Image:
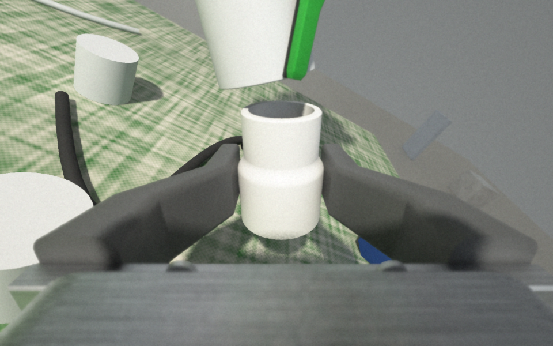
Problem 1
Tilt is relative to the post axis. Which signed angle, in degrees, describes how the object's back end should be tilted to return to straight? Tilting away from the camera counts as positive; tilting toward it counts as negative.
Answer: -2°
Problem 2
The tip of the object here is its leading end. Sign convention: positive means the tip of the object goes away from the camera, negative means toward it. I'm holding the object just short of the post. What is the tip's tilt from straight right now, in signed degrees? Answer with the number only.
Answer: -2
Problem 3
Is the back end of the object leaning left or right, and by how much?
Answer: Left, 11°
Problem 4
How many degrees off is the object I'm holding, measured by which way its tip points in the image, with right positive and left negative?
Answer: 11°
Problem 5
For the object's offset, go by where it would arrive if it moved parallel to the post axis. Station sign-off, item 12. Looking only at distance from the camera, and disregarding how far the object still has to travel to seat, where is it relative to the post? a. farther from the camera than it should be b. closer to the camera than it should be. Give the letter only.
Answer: a
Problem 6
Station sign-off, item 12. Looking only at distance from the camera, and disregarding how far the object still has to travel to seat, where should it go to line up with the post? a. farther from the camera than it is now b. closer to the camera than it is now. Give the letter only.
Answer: b
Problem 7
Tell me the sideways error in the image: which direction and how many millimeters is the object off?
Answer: Left, 5.0 mm
